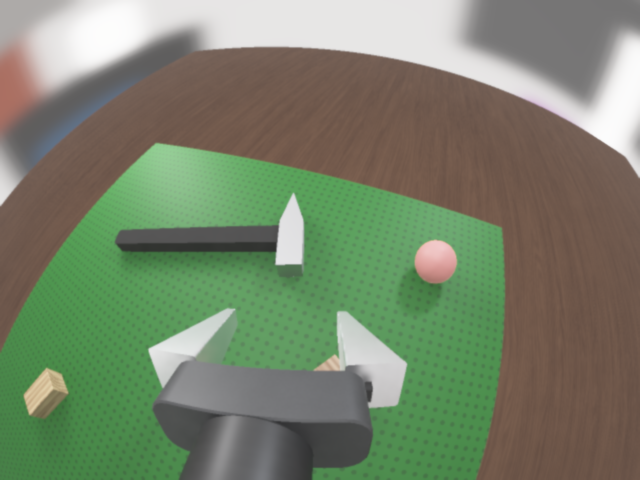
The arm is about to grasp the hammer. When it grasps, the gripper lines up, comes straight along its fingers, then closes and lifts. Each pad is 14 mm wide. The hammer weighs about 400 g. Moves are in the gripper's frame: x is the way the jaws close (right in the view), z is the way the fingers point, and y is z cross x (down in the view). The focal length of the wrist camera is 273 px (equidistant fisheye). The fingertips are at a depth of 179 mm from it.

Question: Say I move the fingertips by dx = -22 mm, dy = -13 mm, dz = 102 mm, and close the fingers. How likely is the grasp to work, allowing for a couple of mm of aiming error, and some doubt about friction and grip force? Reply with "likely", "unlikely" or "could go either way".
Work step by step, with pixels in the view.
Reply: Open fingertips: [243, 256] and [310, 257]
Their height above the table: 11 mm
Way in: clear.
The fingers overlap it by 22 mm from their tips.
Width at the pads: 25 mm
Once gripped, the pads press on it head-on.
Weight: about 400 g
Center of mass: [276, 239]
The pads can hold that.
Answer: likely

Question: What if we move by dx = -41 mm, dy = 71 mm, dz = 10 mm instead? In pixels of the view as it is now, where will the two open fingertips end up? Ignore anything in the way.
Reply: [208, 376] and [285, 383]

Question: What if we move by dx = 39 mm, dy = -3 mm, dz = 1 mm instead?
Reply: [292, 314] and [394, 312]

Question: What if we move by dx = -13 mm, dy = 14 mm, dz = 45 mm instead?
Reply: [238, 305] and [319, 307]

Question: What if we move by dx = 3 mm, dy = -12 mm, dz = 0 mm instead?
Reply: [237, 301] and [341, 303]

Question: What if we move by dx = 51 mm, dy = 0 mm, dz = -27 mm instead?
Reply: [307, 342] and [421, 338]

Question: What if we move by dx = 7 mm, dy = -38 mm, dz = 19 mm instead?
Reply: [247, 257] and [346, 257]

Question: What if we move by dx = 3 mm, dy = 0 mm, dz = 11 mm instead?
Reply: [244, 309] and [340, 311]

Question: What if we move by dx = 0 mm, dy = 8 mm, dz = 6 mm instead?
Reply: [240, 322] and [337, 325]
